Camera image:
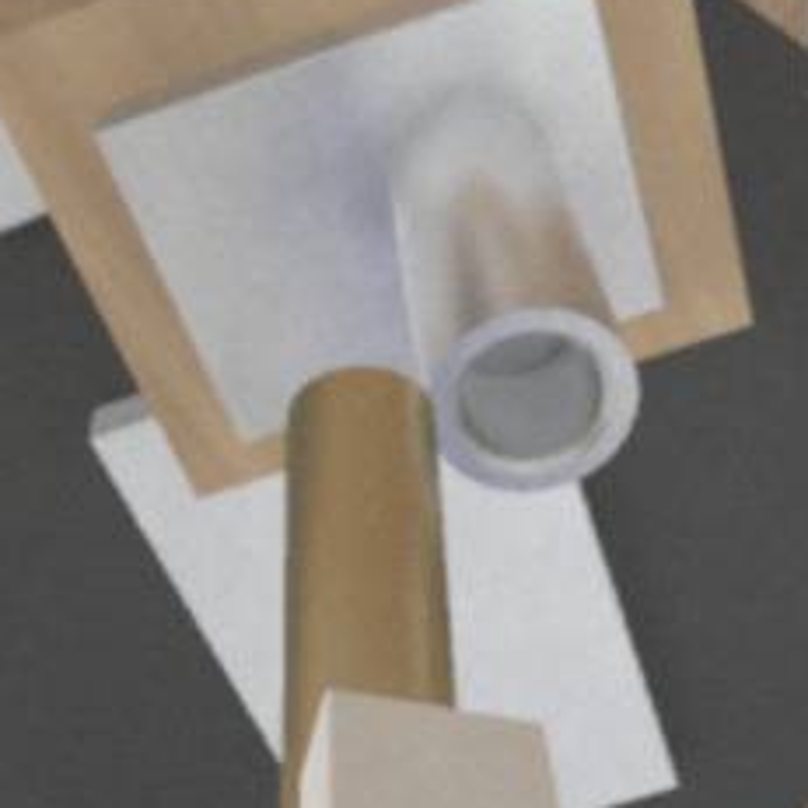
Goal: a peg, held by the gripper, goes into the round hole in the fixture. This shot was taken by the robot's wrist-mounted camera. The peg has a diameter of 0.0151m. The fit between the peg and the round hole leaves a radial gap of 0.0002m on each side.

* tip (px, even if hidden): (361, 413)
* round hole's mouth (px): (532, 404)
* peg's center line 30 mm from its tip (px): (368, 652)
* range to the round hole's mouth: 15.9 cm
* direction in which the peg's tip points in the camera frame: [-0.04, -0.80, 0.60]
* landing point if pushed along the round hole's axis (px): (358, 392)
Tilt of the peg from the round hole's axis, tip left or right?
right
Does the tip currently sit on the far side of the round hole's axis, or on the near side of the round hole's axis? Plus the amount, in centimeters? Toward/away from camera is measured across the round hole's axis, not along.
near side, 0.55 cm
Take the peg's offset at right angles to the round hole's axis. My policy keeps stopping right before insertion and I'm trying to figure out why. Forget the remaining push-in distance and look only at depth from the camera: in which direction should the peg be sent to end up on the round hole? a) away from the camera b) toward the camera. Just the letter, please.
a
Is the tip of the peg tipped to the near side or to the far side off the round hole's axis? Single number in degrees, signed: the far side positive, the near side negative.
-11
